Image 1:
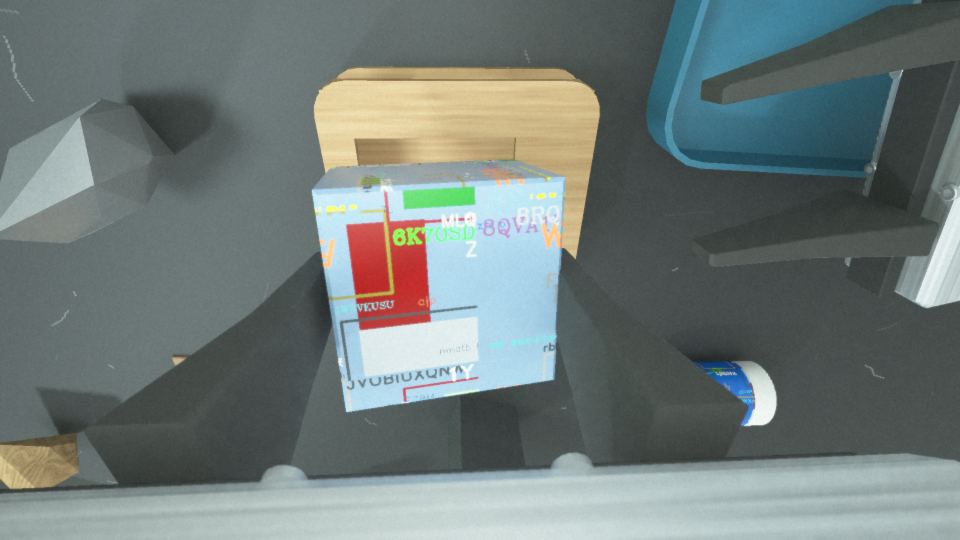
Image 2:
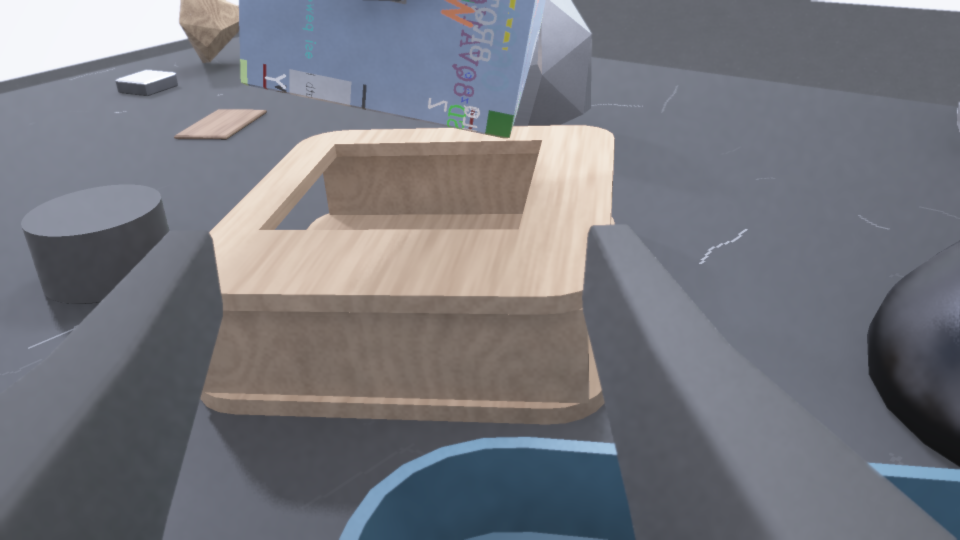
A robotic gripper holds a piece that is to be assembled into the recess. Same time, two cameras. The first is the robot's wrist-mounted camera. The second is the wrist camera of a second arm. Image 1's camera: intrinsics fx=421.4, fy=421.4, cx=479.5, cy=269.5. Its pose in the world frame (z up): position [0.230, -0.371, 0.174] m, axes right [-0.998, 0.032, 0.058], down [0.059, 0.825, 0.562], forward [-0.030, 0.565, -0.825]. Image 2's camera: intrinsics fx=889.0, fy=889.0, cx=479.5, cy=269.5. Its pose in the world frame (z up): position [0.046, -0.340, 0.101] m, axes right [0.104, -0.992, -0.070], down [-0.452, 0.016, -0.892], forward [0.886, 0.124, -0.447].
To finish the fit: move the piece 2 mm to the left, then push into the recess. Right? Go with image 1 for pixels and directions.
No. That move goes the wrong way. Swing the piece's tail end 8.2° to the left and 14.6° further from the camera, pivoting on its leading end. Shift the piece 2 mm to the right. Then slide it straight in.
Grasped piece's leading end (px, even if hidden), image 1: (431, 248)
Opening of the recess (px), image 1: (439, 211)
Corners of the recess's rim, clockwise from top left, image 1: (353, 138), (516, 137), (508, 269), (374, 272)
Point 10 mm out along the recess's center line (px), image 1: (438, 223)
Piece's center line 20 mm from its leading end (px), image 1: (439, 269)
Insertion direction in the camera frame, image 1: [-0.06, -0.56, 0.82]
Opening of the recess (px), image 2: (413, 180)
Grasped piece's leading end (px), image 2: (405, 58)
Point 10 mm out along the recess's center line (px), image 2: (409, 140)
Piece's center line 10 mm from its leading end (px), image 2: (409, 15)
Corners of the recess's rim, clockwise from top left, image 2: (334, 144), (542, 140), (518, 229), (258, 230)
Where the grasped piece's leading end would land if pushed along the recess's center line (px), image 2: (418, 177)
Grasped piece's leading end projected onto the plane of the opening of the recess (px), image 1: (433, 209)

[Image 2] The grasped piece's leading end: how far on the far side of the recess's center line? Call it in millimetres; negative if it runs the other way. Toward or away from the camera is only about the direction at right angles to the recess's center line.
2
